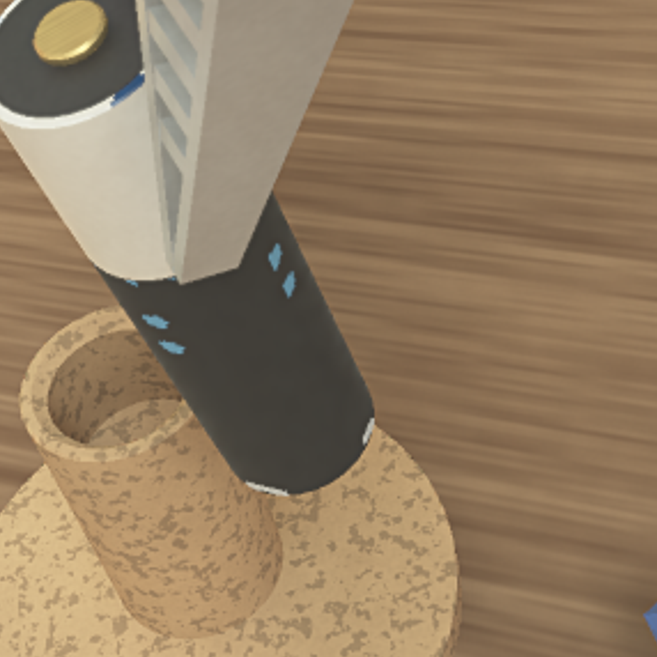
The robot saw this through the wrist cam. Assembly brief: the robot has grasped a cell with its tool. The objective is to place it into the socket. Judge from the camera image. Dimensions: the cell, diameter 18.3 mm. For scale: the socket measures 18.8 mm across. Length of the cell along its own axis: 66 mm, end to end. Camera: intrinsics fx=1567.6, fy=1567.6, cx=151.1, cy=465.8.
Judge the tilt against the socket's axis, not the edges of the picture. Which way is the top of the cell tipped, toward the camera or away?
toward
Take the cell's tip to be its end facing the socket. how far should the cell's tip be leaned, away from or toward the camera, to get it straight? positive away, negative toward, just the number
-4°
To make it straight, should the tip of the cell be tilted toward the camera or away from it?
The tip should be tilted 4° toward the camera.
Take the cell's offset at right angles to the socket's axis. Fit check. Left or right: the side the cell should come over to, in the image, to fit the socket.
Left
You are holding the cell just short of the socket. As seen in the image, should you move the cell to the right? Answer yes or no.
No
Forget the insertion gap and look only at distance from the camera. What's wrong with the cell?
Too close to the camera.
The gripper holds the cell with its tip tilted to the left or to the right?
The tip is tilted to the right.
